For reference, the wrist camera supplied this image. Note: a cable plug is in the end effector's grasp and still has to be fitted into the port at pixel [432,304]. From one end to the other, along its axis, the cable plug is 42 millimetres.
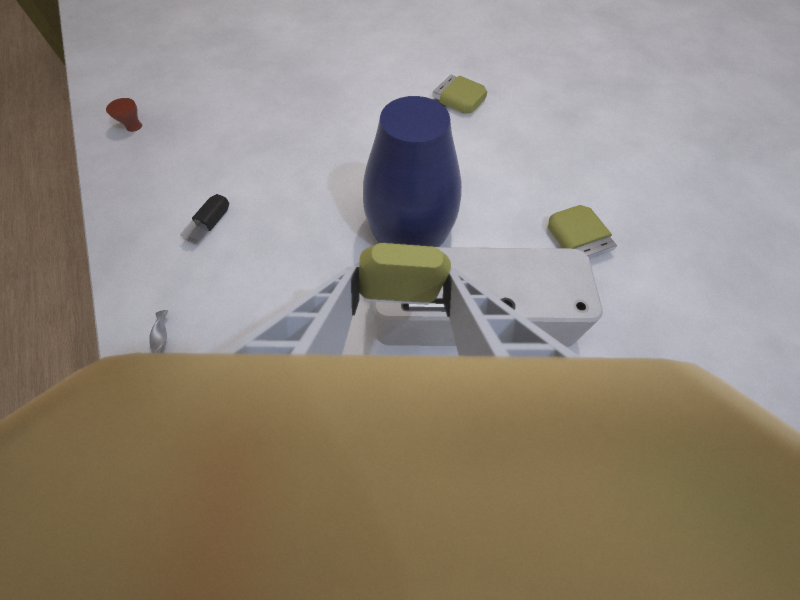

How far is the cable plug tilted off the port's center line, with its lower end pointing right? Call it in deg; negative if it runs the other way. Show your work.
Lower end at (396,296)
30 mm back along its center line: (404,268)
If it were straight, that would be at (396,262)
The difference has a component of 8.4 px right
At about 2.36 px/mm, that's 8.4 / 2.36 = 3.6 mm
Its rear end leans asin(3.6 / 30) = 7° that way, so its lower end points left
Final answer: -7
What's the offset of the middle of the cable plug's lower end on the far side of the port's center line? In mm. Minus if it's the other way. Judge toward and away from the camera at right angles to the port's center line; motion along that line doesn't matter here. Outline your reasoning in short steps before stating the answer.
Lower end at (396,296), port at (432,304)
Gap along the axis ≈ 30.3 mm
Pushed straight in, it lands at (396,323)
Its miss has a component of 21.3 px closer to the camera
Scale that way ≈ 1.58 px/mm
Offset = 21.3 / 1.58 = 13.5 mm
Final answer: -13.5
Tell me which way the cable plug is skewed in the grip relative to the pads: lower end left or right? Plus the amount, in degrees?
6° left
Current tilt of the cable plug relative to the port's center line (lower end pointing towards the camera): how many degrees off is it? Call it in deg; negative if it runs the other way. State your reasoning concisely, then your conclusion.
Lower end at (396,296)
30 mm back along its center line: (404,268)
If it were straight, that would be at (396,262)
The difference has a component of 5.1 px closer to the camera
At about 1.99 px/mm, that's 5.1 / 1.99 = 2.6 mm
Its rear end leans asin(2.6 / 30) = 5° that way, so its lower end points farther from the camera
Final answer: -5
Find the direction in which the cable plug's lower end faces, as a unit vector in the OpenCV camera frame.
[-0.12, 0.39, 0.91]
